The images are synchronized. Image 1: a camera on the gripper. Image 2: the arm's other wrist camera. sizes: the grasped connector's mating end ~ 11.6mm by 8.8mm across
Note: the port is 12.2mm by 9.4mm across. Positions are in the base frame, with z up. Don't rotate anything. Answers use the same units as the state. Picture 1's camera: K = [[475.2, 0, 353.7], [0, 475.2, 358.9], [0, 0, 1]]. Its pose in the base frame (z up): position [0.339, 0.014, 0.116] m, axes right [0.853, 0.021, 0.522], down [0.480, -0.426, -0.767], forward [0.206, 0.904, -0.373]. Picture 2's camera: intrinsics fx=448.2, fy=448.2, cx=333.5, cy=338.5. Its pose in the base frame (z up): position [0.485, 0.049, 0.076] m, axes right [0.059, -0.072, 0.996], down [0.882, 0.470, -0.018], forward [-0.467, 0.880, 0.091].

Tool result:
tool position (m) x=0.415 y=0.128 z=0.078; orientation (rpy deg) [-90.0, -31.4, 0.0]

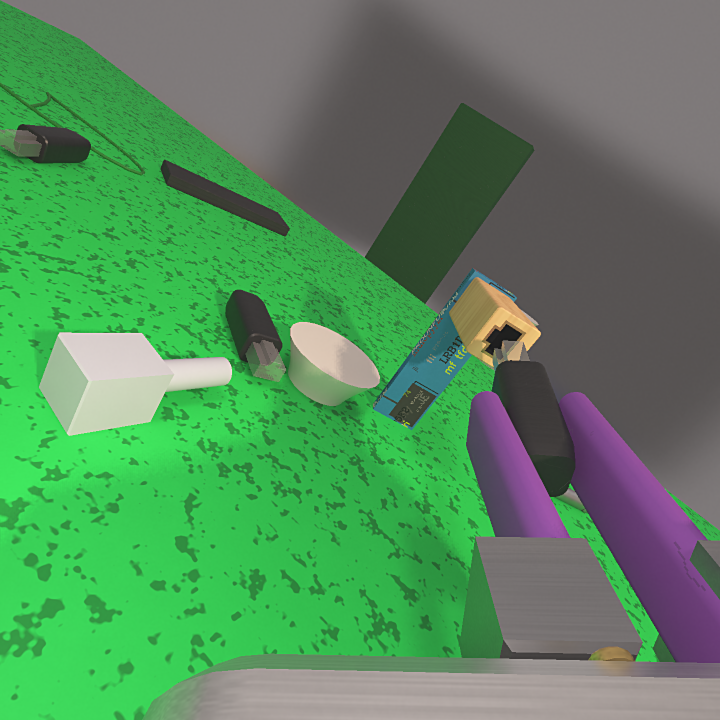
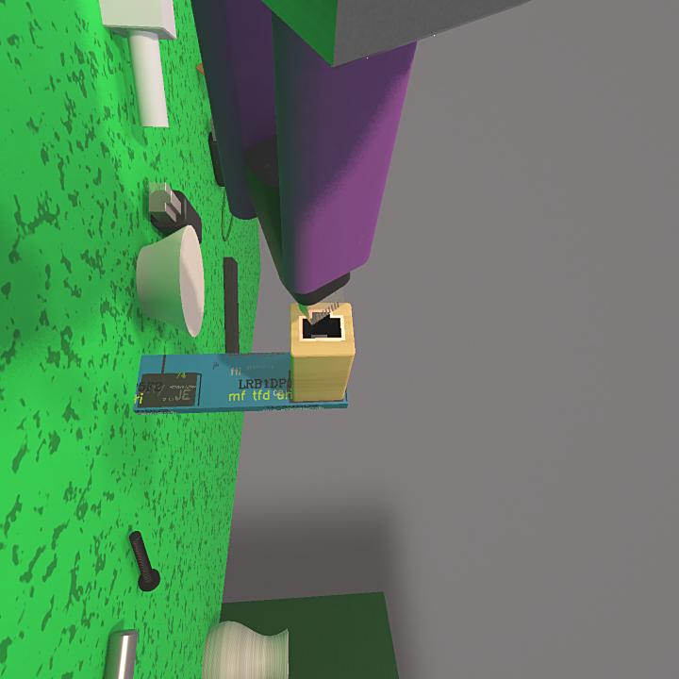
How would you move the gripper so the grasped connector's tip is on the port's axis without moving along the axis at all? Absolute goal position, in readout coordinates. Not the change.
x=0.416 y=0.128 z=0.078
